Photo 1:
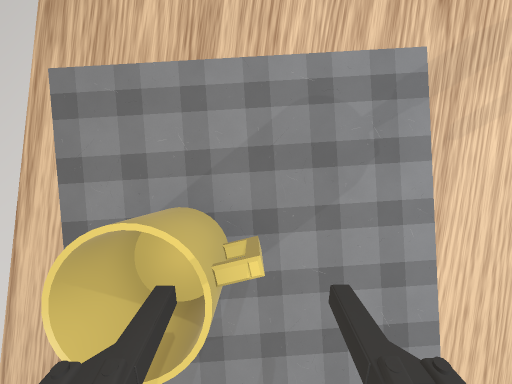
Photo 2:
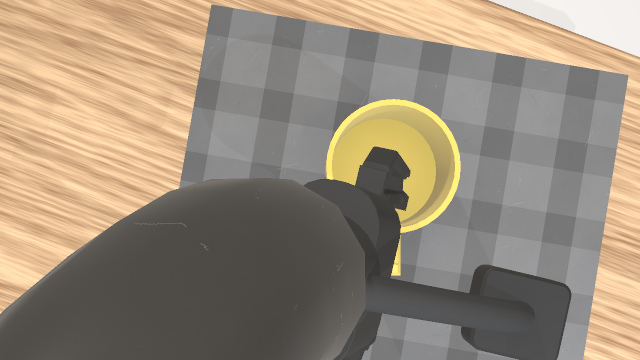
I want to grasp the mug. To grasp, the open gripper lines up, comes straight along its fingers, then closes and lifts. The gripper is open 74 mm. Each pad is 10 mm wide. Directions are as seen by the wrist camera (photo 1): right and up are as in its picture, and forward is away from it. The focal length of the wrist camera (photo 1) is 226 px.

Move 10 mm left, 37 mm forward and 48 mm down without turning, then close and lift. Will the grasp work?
No

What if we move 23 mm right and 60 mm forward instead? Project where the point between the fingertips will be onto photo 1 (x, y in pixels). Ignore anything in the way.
(284, 257)

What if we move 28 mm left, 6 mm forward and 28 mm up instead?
(198, 234)

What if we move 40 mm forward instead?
(253, 266)

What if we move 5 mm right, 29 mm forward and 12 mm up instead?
(261, 253)
